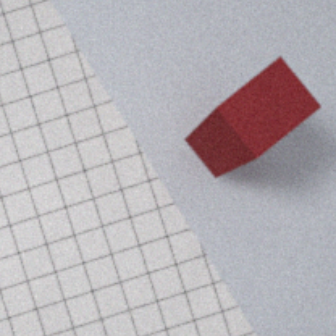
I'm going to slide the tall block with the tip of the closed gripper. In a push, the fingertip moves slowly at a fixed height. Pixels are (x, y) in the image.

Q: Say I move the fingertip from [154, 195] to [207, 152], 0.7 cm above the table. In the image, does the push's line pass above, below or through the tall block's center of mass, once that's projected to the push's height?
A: Through it

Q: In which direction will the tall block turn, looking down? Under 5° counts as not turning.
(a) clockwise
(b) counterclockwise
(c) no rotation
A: c
